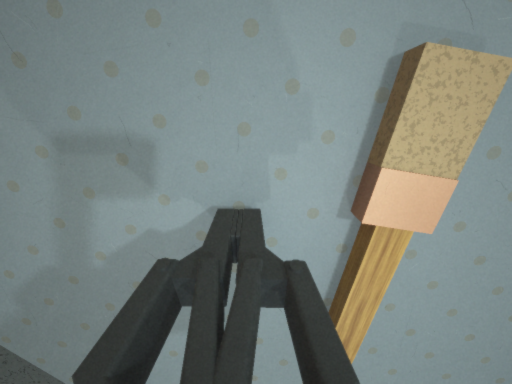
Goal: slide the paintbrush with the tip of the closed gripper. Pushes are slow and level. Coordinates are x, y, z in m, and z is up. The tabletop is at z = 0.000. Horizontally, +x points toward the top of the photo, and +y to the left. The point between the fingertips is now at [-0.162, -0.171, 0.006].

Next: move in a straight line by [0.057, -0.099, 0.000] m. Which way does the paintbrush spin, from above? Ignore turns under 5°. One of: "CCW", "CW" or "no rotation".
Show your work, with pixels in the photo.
The push goes from [239, 222] to [486, 94].
In the photo, it goes mostly right.
The center of mass is at [380, 240].
The push's line passes above the center of mass.
Pushing right, above the center of mass, turns it clockwise.
Answer: CW

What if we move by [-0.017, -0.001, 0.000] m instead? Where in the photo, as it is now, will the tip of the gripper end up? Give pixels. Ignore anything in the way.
[243, 252]

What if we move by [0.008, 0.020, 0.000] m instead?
[198, 207]
